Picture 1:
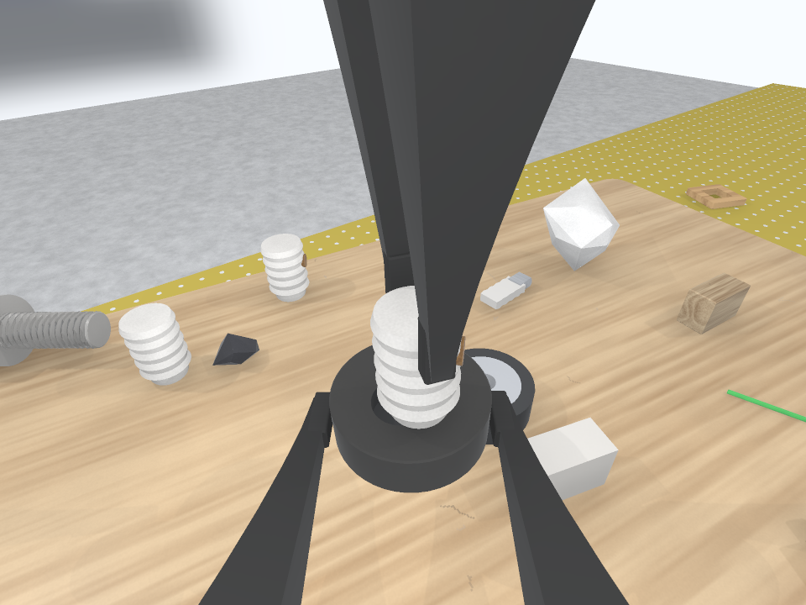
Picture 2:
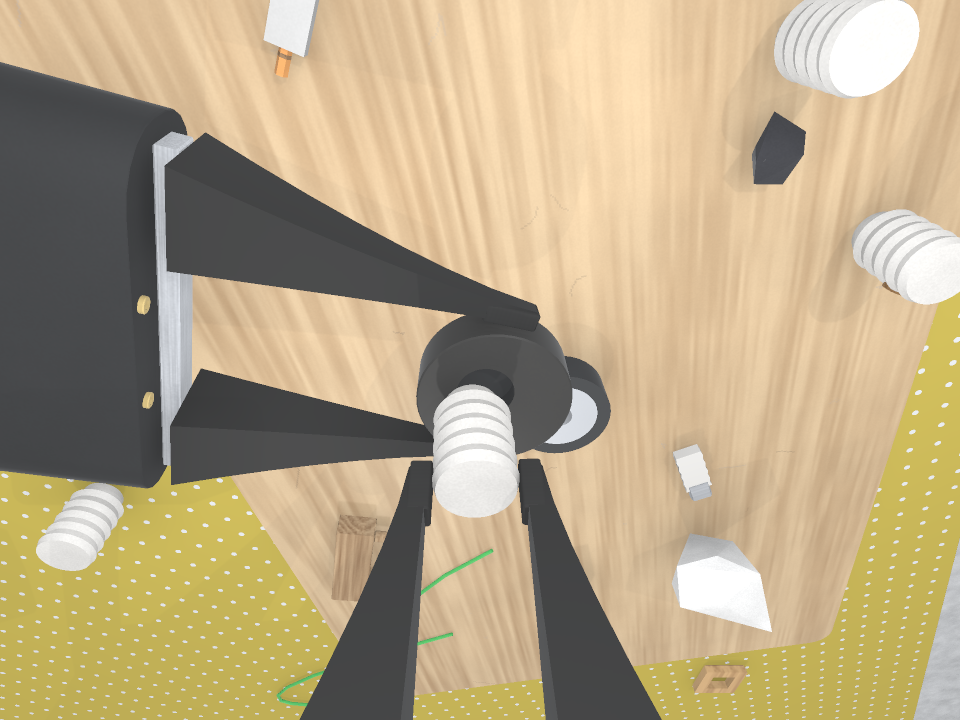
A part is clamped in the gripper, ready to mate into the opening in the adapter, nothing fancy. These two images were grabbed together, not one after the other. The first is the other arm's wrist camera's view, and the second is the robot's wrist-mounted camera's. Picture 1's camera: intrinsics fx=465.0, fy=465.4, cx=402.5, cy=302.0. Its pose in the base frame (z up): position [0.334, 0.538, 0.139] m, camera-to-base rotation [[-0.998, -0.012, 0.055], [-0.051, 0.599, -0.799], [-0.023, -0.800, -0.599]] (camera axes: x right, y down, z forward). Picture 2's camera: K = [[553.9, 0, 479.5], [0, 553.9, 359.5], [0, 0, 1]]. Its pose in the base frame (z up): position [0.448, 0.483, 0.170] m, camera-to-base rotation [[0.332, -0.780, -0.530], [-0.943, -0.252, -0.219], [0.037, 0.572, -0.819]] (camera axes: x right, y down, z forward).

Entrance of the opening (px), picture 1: [400, 400]
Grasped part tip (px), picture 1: [418, 405]
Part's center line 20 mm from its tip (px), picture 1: [417, 358]
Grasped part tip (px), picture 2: [471, 406]
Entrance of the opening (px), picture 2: [485, 392]
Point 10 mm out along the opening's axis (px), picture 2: [486, 411]
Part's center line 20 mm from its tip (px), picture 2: [474, 447]
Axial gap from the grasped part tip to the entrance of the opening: 1.5 mm
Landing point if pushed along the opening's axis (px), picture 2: [471, 403]
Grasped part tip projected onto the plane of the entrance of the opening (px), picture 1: [418, 408]
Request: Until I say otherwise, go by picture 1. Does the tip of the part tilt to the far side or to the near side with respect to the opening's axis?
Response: Near side
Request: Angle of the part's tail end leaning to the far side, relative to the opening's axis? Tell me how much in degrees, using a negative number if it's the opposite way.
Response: 2
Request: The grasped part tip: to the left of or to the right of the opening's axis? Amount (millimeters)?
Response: 5.6 mm right
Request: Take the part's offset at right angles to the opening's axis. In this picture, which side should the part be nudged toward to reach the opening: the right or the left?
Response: It should be nudged toward the left.
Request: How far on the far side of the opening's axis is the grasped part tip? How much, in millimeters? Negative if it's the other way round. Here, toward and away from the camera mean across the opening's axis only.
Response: -3.4
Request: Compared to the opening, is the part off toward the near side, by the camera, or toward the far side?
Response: Toward the near side, 3.4 mm.
